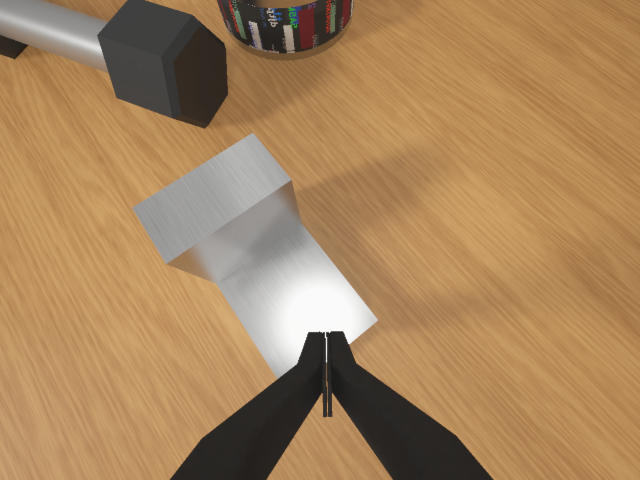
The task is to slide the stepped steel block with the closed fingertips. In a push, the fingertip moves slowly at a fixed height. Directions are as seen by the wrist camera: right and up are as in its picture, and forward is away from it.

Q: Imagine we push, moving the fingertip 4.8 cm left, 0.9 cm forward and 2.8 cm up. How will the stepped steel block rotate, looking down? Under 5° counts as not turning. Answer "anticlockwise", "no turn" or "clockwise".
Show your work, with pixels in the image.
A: The push goes from (326, 344) to (211, 270).
In the image, it goes mostly left.
The center of mass is at (259, 252).
The push's line passes below the center of mass.
Pushing left, below the center of mass, turns it clockwise.
Answer: clockwise

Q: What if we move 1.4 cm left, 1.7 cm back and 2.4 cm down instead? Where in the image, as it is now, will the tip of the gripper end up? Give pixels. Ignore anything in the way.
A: (285, 433)

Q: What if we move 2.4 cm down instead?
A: (326, 405)
